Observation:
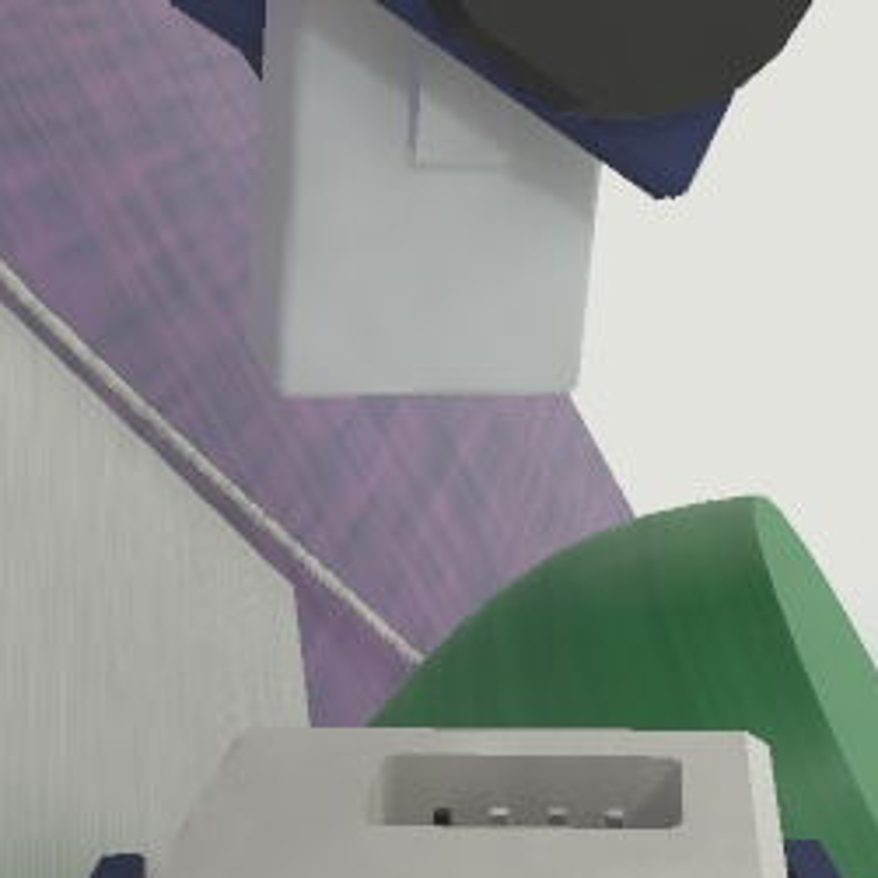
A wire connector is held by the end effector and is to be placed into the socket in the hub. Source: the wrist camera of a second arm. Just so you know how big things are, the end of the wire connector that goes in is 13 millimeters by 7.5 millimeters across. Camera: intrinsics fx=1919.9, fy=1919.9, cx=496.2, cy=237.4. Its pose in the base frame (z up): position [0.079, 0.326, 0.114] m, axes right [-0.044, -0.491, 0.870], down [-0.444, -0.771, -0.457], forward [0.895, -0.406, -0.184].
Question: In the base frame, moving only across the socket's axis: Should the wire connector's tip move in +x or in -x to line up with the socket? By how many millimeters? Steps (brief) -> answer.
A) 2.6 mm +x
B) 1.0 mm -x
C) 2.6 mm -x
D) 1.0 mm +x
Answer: Move right ≈ 4.5 mm, along [-0.02, -0.48, 0.88]
Move away from the camera ≈ -1.0 mm, along [0.94, -0.31, -0.16]
x: 4.5 × -0.02 + -1.0 × 0.94 = -1.0 mm
Answer: B
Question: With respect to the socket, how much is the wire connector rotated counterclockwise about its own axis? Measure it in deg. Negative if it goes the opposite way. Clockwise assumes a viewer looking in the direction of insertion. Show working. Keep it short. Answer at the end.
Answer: Across its tip, its midline runs from (257, 370) to (553, 368)
Matched to the socket, that would run from (259, 352) to (561, 386)
So it's rolled about 22° counterclockwise
Answer: 22
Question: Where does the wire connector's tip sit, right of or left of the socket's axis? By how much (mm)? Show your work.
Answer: Tip at (409, 369), socket at (525, 789)
Gap along the axis ≈ 18.2 mm
Pushed straight in, it lands at (421, 784)
Its miss has a component of 103.8 px left
Scale that way ≈ 23.16 px/mm
Offset = 103.8 / 23.16 = 4.5 mm
Answer: Left, 4.5 mm
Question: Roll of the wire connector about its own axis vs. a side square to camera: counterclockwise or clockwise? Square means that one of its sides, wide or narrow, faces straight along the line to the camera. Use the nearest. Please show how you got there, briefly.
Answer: Across its tip, its midline runs from (257, 370) to (553, 368)
Square to the camera, that would run from (256, 357) to (561, 381)
So it's rolled about 16° counterclockwise
Answer: Counterclockwise
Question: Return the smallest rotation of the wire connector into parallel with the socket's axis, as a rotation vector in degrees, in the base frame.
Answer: [-6, 5, -5]
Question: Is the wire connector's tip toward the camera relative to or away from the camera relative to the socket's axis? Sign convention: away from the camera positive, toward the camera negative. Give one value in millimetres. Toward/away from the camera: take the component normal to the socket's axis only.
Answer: 1.0
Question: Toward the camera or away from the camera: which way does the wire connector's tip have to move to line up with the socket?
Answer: Toward
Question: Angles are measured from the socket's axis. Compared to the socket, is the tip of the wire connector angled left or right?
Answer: Left.
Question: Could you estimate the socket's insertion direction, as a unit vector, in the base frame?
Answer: [-0.35, -0.82, -0.45]
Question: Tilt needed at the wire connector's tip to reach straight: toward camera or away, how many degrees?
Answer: Toward, 7°
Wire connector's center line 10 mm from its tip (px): (428, 138)
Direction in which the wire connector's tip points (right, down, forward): [-0.09, 0.97, 0.22]
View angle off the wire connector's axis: 73°
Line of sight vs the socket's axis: 68°
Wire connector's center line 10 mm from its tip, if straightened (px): (402, 134)
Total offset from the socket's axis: 4.6 mm
